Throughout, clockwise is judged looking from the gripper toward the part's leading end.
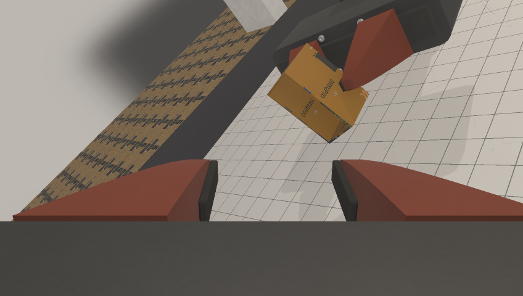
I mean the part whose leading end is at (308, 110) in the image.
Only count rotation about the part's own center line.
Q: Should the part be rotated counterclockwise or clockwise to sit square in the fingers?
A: Counterclockwise
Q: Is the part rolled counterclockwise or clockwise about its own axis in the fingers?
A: Clockwise
